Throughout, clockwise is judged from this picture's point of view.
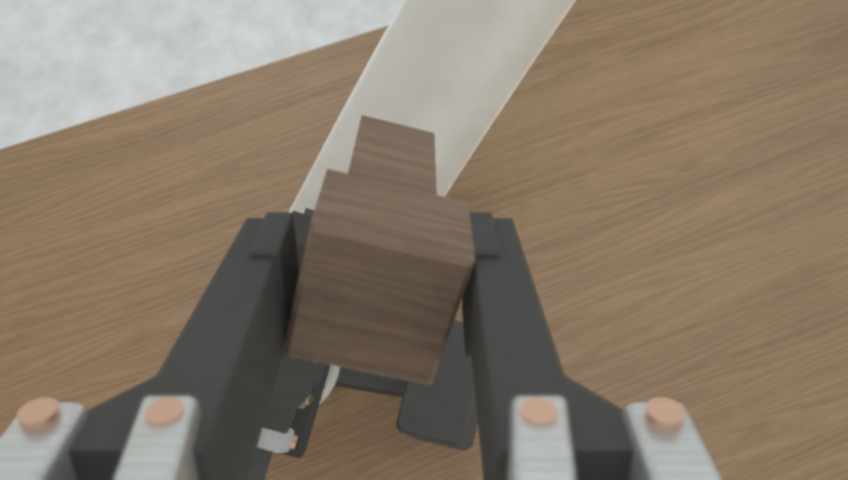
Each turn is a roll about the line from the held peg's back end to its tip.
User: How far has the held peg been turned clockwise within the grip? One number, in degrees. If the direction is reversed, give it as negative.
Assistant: 14.8

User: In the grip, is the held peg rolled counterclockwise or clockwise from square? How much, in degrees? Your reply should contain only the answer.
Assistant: Clockwise, 14.8°
